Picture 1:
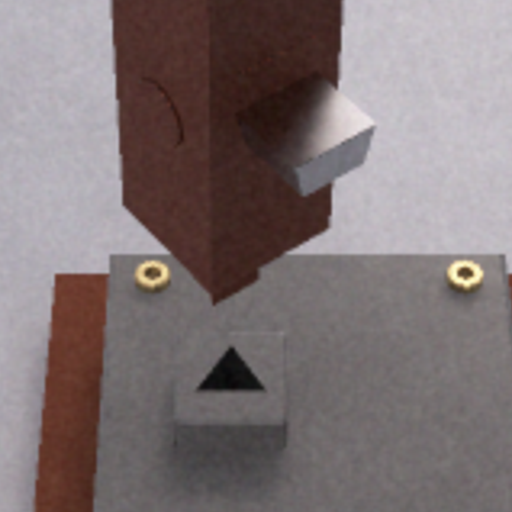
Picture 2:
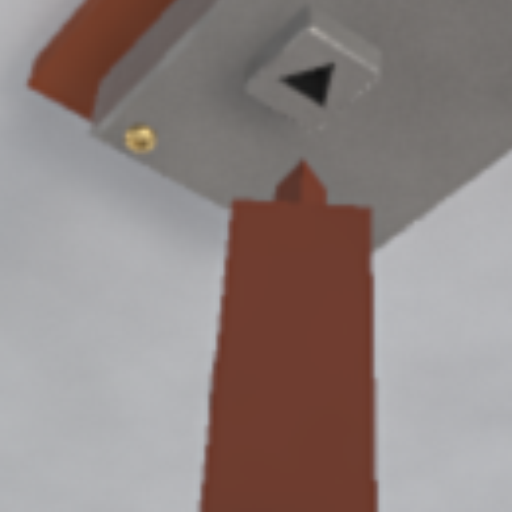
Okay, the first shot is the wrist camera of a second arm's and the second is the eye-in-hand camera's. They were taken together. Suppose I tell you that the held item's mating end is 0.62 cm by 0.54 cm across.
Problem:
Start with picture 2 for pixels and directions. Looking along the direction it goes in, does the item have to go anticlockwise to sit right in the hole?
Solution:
No
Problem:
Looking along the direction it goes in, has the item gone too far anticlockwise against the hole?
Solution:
Yes
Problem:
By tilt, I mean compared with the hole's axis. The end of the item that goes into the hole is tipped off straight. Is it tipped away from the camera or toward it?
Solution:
toward
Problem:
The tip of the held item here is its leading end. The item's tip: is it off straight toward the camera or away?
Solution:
Toward, by 2°.
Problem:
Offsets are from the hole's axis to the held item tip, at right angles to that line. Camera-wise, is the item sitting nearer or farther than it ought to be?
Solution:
farther
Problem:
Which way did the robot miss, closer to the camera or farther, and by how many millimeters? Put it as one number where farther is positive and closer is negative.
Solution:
+1 mm
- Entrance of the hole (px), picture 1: (231, 375)
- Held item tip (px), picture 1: (225, 283)
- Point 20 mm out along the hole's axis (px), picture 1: (230, 249)
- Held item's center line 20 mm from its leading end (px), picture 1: (225, 150)
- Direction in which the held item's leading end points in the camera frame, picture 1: [0.03, 0.64, 0.77]
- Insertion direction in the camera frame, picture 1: [0.03, 0.68, 0.73]
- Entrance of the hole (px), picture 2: (311, 83)
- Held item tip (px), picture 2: (301, 177)
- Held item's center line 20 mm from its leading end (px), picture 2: (295, 319)
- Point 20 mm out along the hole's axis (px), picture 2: (312, 196)
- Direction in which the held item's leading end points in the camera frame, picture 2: [0.05, -0.68, 0.73]
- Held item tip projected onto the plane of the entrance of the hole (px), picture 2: (302, 87)
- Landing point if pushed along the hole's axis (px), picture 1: (226, 384)
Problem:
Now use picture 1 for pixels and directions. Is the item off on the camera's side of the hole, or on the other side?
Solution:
the camera's side
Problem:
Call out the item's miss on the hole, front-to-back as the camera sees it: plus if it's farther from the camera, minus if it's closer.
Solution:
-1 mm
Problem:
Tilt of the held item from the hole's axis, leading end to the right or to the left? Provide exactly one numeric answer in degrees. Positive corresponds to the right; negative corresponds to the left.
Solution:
0
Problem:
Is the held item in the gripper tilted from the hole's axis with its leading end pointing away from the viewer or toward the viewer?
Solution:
Away
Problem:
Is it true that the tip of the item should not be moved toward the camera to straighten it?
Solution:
No
